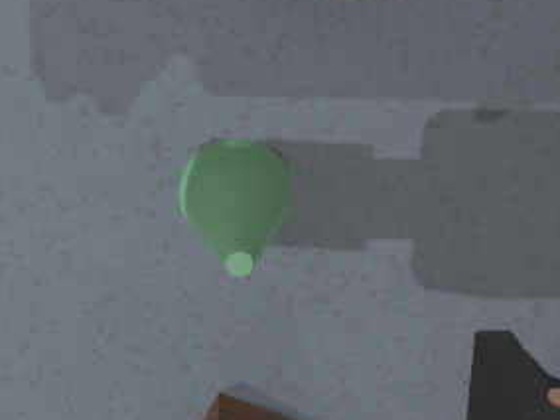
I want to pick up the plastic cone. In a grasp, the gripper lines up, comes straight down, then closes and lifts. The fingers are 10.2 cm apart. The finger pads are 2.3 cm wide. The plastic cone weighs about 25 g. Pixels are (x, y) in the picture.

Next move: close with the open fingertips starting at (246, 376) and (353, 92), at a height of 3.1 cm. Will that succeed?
No.
